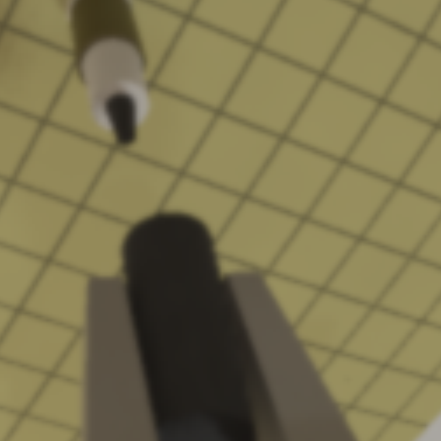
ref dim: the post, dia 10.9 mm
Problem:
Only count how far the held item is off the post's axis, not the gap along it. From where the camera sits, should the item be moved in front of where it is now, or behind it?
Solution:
in front
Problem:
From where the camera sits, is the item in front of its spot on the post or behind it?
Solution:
behind
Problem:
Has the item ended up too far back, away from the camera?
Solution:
Yes
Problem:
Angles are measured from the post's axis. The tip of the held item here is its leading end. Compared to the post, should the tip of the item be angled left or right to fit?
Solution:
Left.
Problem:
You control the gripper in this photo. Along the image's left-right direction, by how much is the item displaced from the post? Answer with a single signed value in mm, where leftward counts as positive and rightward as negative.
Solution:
-2.7 mm
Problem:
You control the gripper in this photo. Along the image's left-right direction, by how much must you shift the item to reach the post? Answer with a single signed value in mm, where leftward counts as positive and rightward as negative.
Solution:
+2.7 mm
